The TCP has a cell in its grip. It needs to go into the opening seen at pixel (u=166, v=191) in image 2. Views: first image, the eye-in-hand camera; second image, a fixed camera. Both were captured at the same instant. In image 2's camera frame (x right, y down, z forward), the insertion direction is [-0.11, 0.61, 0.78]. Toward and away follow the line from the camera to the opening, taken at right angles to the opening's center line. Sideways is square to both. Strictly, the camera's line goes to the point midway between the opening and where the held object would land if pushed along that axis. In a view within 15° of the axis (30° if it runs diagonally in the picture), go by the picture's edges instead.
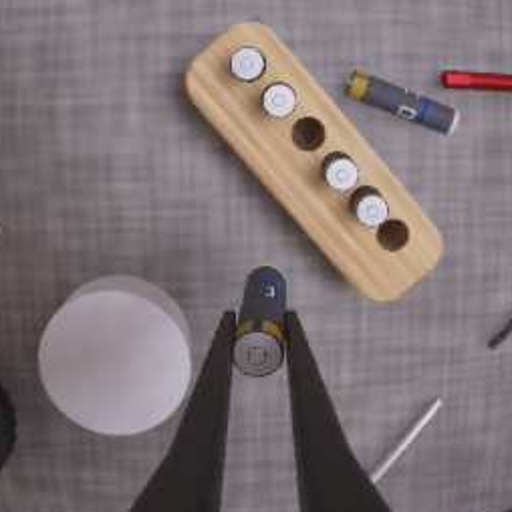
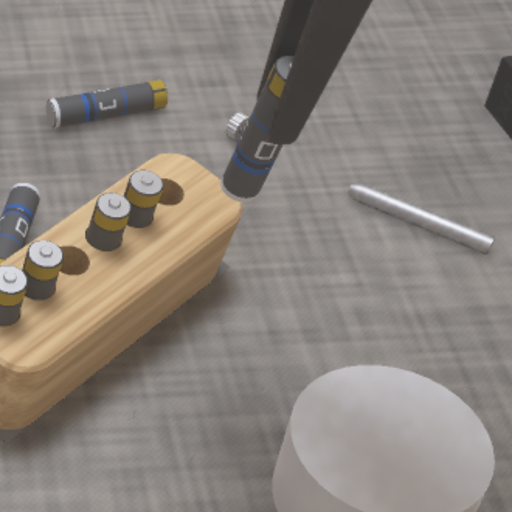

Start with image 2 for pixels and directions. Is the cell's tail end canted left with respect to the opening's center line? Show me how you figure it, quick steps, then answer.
Tip at (239, 187)
20 mm back along its center line: (263, 137)
If it were straight, that would be at (261, 135)
The difference has a component of 2.3 px right
At about 4.0 px/mm, that's 2.3 / 4.0 = 0.6 mm
Its tail end leans asin(0.6 / 20) = 2° that way, so its tip points left
Final answer: no
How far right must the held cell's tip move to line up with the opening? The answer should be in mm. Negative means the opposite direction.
-18.8
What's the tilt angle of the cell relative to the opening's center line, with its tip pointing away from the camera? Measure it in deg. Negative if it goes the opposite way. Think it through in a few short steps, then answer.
Tip at (239, 187)
20 mm back along its center line: (263, 137)
If it were straight, that would be at (261, 135)
The difference has a component of 1.2 px closer to the camera
At about 2.66 px/mm, that's 1.2 / 2.66 = 0.5 mm
Its tail end leans asin(0.5 / 20) = 1° that way, so its tip points farther from the camera
Final answer: 1
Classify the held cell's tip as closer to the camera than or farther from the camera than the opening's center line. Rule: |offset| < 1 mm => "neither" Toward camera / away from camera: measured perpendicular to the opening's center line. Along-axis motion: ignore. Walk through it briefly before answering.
Image 2: tip at (239, 187), opening at (166, 191)
Image 1: tip at (266, 282), opening at (393, 235)
Let g be the gap along the axis, d the offset away from image 2's camera, and s the offset to the right in image 2
s ≈ 18.8 mm
In image 2 it looks 7.3 mm out along the axis: 0.71 g + 0.71 d - 0.02 s = 7.3
In image 1 it looks -10.1 mm out along the axis: 0.3 g + 0.86 d + 0.42 s = -10.1
Solving: g = 48.7 mm, d = -37.9 mm
Final answer: closer
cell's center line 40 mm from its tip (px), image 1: (258, 346)
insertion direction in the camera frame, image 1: [0.02, -0.16, 0.99]
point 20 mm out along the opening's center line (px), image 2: (182, 147)
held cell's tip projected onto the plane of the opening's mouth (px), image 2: (191, 299)
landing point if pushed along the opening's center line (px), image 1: (267, 238)
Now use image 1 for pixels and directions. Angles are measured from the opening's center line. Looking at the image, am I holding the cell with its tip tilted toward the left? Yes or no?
No
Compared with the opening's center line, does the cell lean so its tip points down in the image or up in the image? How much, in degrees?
up, 1 degree
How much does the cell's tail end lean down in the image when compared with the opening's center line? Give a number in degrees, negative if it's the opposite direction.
1
